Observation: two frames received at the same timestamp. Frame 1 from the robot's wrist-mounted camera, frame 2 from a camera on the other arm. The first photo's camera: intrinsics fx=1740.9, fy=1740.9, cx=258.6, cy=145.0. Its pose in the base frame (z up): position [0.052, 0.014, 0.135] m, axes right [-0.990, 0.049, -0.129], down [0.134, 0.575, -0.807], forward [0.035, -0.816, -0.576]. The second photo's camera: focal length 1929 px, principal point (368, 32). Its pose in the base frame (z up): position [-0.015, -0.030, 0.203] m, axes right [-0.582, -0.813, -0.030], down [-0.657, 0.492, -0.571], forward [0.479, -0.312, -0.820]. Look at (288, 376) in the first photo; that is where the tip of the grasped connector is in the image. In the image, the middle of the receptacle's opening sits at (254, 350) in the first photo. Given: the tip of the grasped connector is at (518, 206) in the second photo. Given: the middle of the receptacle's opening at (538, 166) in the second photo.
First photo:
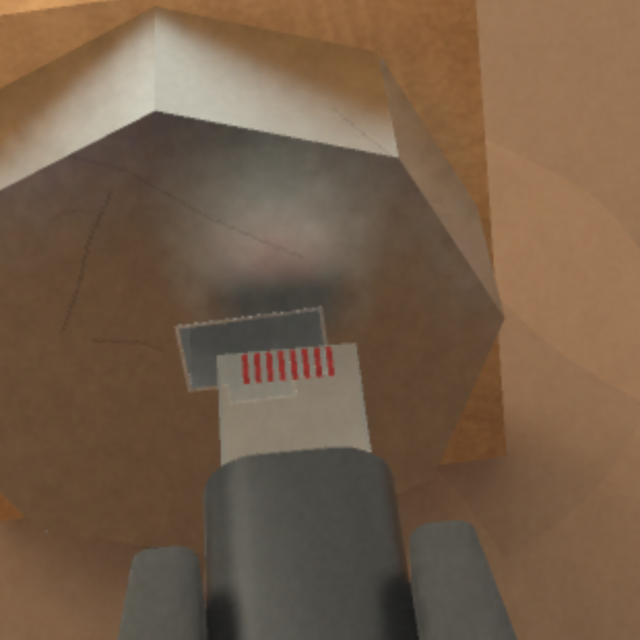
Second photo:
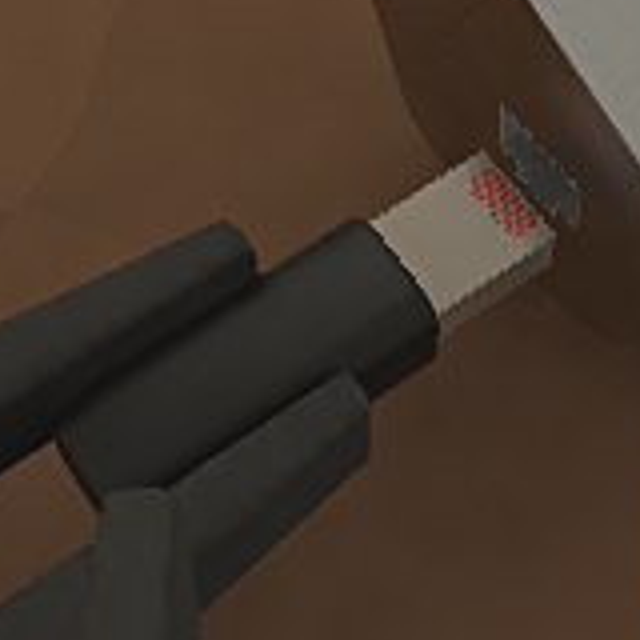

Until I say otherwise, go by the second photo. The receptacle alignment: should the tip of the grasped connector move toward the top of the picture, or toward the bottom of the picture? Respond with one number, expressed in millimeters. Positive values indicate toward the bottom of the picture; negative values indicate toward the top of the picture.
-2.2

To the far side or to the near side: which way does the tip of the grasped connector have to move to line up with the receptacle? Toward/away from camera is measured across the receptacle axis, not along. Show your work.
The second photo: leading end at (518, 206), receptacle at (538, 166)
The first photo: leading end at (288, 376), receptacle at (254, 350)
Let g be the gap along the axis, d the offset away from the second photo's camera, and s the offset downward in the second photo
s ≈ 2.2 mm
In the second photo it looks 3.9 mm out along the axis: 0.94 g + 0.35 d = 3.9
In the first photo it looks 2.4 mm out along the axis: 0.67 g + 0.7 d + 0.24 s = 2.4
Solving: g = 4.9 mm, d = -2.0 mm
Final answer: far side
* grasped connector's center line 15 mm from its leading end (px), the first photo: (300, 509)
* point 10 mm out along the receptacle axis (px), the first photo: (259, 431)
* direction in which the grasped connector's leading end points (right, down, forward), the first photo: [-0.05, -0.58, 0.82]
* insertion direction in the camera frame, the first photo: [-0.05, -0.58, 0.82]
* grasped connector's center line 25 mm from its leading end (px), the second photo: (312, 341)
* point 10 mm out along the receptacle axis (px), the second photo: (460, 217)
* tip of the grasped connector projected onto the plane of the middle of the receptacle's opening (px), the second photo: (556, 181)
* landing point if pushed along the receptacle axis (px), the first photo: (285, 337)
